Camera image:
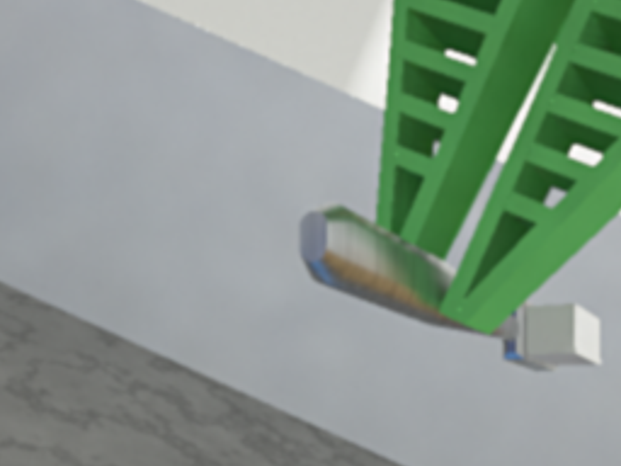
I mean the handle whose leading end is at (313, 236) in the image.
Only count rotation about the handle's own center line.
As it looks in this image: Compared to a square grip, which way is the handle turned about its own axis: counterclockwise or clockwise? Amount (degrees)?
Counterclockwise, 27°
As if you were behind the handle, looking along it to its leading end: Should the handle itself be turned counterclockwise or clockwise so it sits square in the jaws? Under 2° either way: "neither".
Counterclockwise
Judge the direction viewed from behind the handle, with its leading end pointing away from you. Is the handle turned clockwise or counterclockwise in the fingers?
Clockwise
